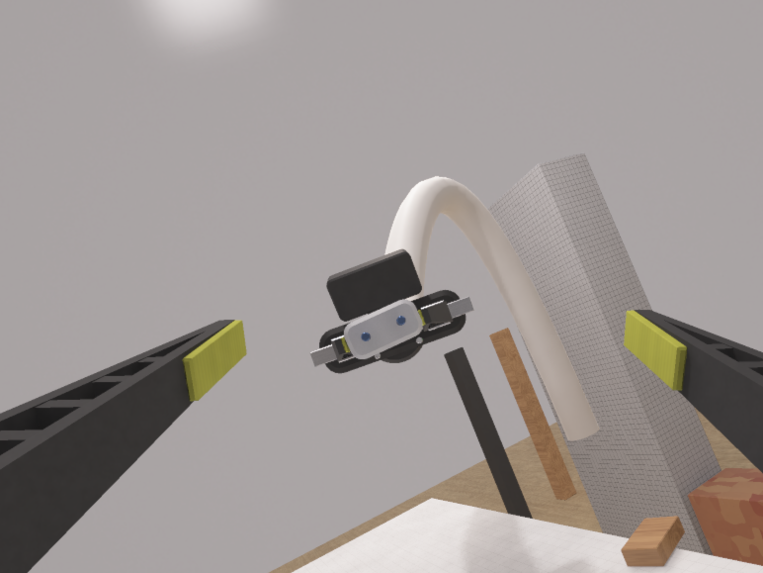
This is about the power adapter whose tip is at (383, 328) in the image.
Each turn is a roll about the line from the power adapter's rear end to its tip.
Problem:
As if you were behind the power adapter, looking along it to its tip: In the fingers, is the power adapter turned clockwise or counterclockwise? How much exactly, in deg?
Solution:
5 degrees clockwise
